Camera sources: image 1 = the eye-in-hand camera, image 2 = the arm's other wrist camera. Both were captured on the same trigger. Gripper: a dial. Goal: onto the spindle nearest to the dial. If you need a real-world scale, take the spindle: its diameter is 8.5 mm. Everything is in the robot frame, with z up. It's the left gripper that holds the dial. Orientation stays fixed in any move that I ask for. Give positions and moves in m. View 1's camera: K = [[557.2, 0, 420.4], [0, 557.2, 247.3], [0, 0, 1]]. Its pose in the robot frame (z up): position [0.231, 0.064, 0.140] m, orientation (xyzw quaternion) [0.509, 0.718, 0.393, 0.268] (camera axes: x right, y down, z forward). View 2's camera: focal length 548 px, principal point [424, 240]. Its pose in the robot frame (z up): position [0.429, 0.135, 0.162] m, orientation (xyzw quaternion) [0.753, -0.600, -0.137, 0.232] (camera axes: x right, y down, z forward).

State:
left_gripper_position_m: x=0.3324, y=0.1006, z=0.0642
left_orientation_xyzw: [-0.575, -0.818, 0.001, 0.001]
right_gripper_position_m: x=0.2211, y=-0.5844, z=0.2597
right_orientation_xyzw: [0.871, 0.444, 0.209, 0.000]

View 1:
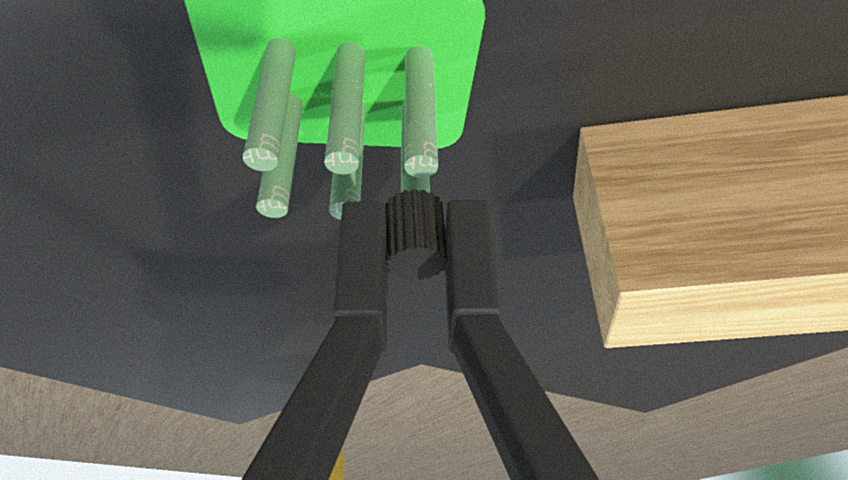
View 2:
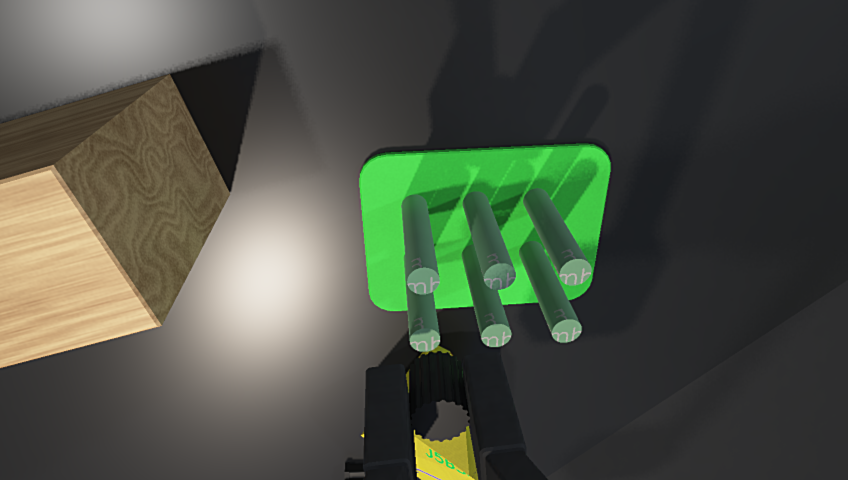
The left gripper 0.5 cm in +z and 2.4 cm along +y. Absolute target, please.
x=0.3324, y=0.1246, z=0.0692
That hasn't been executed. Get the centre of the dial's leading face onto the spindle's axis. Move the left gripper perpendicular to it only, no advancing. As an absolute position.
x=0.3314, y=0.1024, z=0.0642
